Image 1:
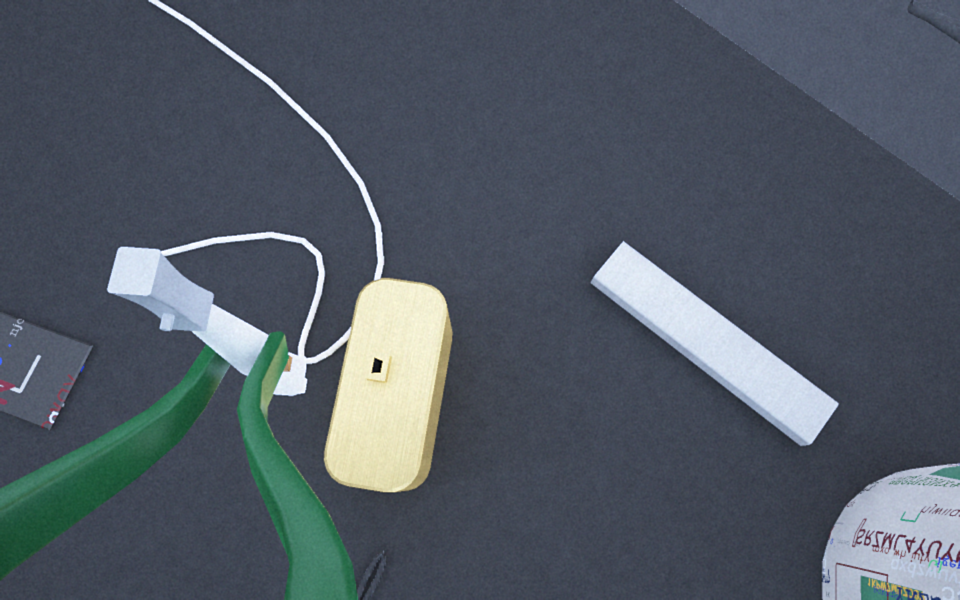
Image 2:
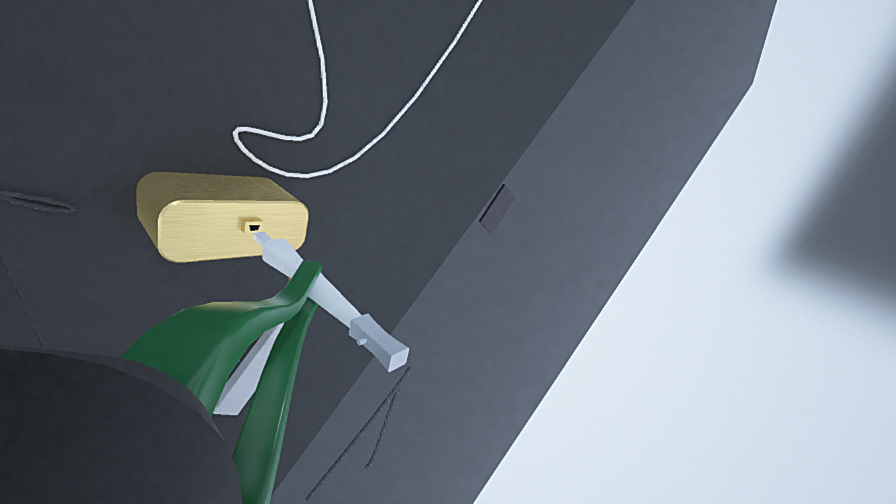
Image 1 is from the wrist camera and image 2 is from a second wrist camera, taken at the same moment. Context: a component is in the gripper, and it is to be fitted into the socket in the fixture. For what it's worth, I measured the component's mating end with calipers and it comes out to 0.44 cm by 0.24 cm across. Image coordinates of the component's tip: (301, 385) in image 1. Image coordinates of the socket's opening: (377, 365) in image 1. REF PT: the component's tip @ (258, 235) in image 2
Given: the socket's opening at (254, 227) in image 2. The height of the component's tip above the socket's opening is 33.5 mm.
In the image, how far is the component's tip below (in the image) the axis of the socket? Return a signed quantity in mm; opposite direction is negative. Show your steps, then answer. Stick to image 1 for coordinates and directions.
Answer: Tip at (301, 385), socket at (377, 365)
Gap along the axis ≈ 33.5 mm
Pushed straight in, it lands at (330, 401)
Its miss has a component of 35.4 px down in the image
Scale that way ≈ 3.25 px/mm
Offset = 35.4 / 3.25 = 10.9 mm
Answer: 10.9

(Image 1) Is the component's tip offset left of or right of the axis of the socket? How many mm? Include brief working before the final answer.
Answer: Tip at (301, 385), socket at (377, 365)
Gap along the axis ≈ 33.5 mm
Pushed straight in, it lands at (330, 401)
Its miss has a component of 44.6 px left
Scale that way ≈ 3.25 px/mm
Offset = 44.6 / 3.25 = 13.7 mm
Answer: left, 13.7 mm

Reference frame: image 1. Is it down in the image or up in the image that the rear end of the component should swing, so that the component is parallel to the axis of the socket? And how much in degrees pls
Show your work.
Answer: Tip at (301, 385)
50 mm back along its center line: (229, 336)
If it were straight, that would be at (227, 347)
The difference has a component of 10.5 px up in the image
At about 5.4 px/mm, that's 10.5 / 5.4 = 1.9 mm
Its rear end leans asin(1.9 / 50) = 2° that way, so its tip points down in the image
Answer: down, 2 degrees

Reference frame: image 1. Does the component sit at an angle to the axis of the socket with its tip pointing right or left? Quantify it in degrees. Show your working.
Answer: Tip at (301, 385)
50 mm back along its center line: (229, 336)
If it were straight, that would be at (227, 347)
The difference has a component of 1.2 px right
At about 5.47 px/mm, that's 1.2 / 5.47 = 0.2 mm
Its rear end leans asin(0.2 / 50) = 0° that way
Answer: 0 degrees
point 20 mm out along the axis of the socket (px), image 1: (366, 353)
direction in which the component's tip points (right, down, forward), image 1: [0.00, 0.31, 0.95]
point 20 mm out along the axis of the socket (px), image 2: (272, 245)
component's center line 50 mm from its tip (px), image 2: (328, 297)
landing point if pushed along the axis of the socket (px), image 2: (226, 204)
